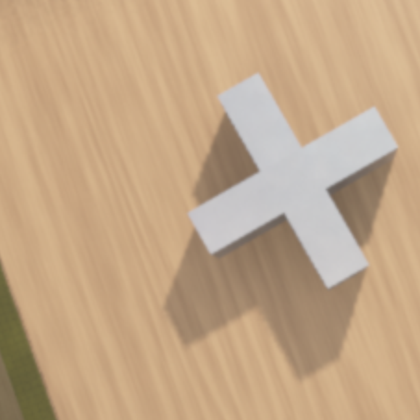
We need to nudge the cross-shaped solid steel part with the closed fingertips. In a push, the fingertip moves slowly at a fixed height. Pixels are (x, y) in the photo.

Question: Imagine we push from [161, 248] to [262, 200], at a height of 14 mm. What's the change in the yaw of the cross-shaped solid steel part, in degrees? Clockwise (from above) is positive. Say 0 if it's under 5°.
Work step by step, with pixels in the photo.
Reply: In the photo, it goes mostly right.
The center of mass is at [294, 185].
The push's line passes through the center of mass.
Pushing right, through the center of mass, slides it with almost no turn.
Answer: 0
